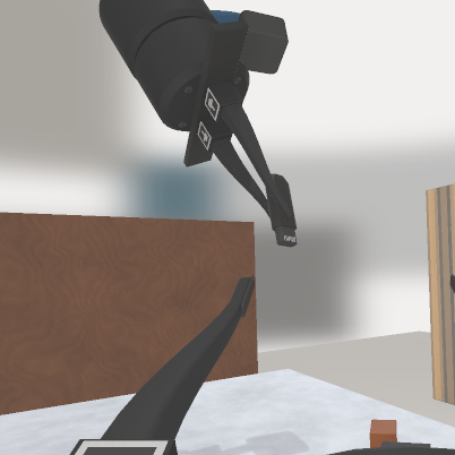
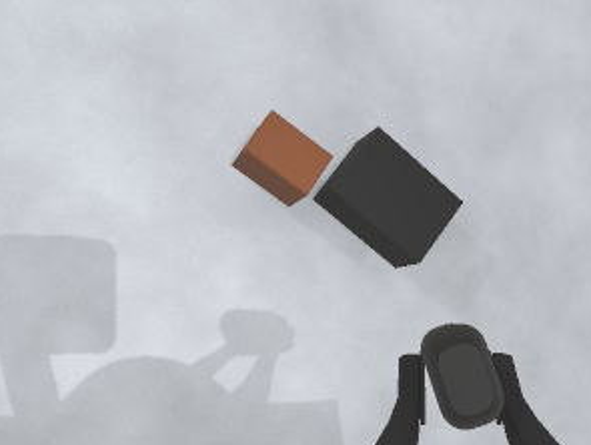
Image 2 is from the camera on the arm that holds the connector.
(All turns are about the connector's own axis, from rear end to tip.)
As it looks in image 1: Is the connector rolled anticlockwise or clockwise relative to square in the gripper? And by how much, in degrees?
18° clockwise

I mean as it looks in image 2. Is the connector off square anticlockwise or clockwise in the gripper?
Anticlockwise

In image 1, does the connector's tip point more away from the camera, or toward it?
Toward

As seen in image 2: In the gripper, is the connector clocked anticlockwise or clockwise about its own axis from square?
Anticlockwise
